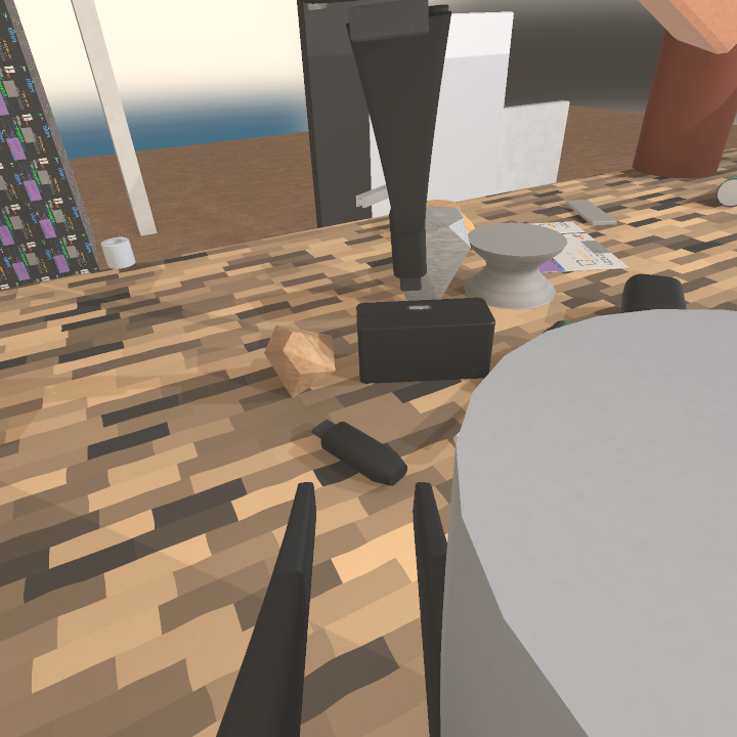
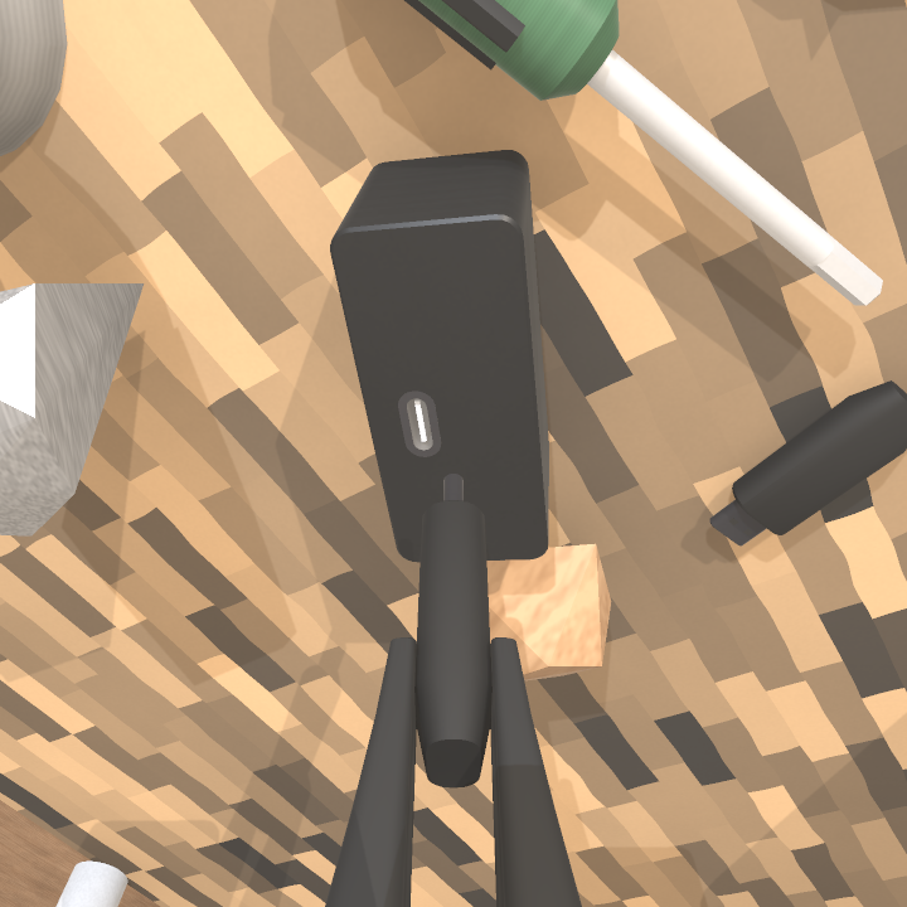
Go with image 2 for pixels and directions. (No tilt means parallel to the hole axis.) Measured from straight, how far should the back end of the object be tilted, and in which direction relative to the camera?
2°, toward the camera

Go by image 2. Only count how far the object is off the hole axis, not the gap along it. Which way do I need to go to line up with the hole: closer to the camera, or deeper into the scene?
Closer to the camera.

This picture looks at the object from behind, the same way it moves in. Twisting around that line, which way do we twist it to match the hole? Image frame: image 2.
Counterclockwise.

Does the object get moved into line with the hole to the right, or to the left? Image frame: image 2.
left

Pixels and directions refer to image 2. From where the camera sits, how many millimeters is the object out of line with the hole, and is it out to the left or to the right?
6.2 mm, to the right

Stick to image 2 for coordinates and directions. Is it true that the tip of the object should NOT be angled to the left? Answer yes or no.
yes

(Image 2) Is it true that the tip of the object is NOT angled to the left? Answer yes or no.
no

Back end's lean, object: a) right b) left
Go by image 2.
a
